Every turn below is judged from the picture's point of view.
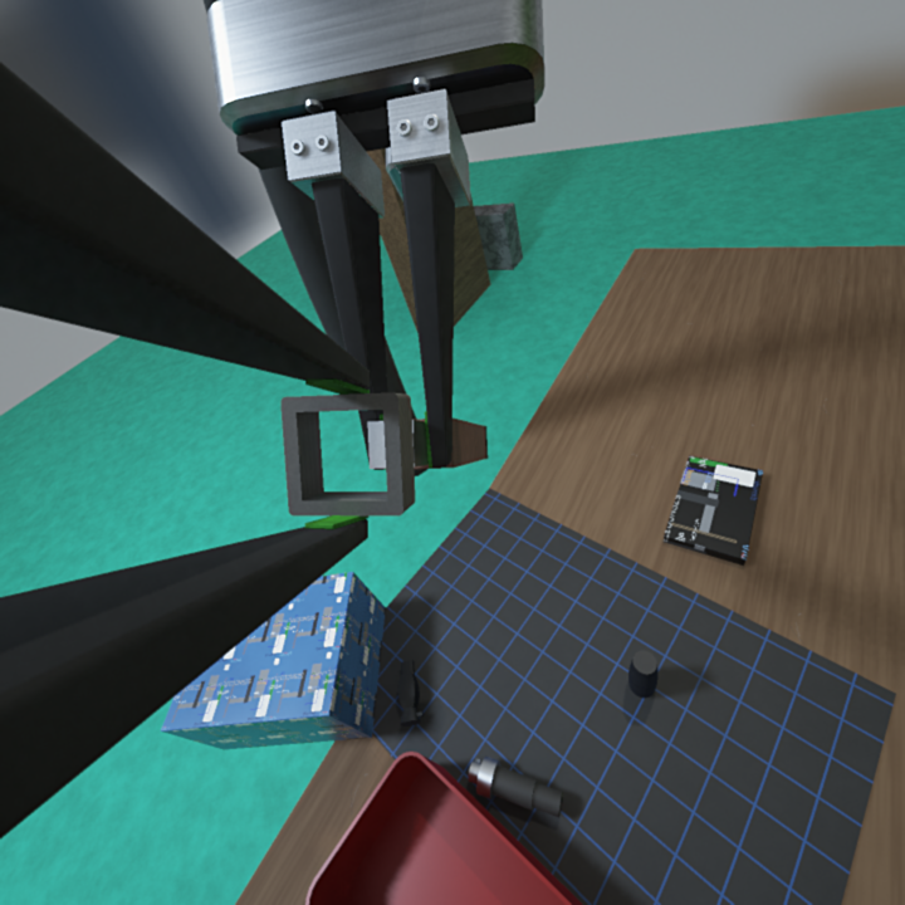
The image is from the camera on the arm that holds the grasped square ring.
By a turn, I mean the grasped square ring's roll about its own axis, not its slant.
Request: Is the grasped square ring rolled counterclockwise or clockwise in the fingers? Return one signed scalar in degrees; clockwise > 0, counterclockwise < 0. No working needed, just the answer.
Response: -1.3
